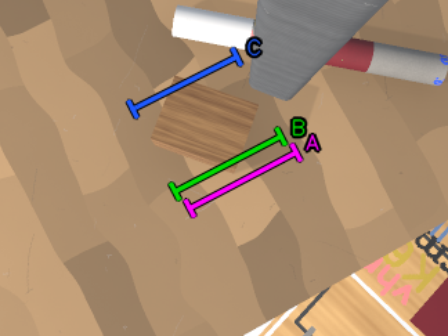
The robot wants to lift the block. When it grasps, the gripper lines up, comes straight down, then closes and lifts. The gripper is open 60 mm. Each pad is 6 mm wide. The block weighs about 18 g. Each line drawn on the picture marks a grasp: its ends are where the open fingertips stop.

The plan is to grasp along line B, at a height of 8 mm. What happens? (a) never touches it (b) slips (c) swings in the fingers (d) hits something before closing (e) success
b
